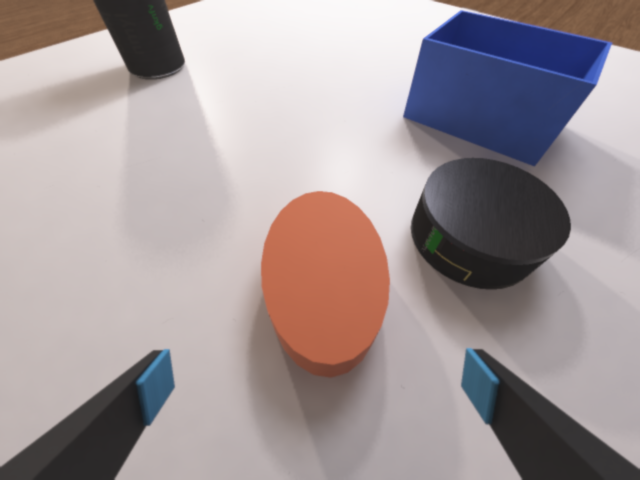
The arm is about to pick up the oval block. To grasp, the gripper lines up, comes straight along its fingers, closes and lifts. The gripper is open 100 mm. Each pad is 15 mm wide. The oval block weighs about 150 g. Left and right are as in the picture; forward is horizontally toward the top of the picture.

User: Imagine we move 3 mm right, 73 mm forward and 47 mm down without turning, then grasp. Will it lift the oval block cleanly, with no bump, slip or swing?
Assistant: Yes

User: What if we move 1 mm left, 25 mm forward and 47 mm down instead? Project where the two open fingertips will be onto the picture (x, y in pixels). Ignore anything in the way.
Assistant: (220, 337) and (411, 337)

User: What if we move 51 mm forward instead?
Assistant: (206, 246) and (430, 246)

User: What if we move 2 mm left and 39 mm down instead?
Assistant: (202, 387) and (423, 386)

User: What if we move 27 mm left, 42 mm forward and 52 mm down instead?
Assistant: (184, 311) and (359, 310)
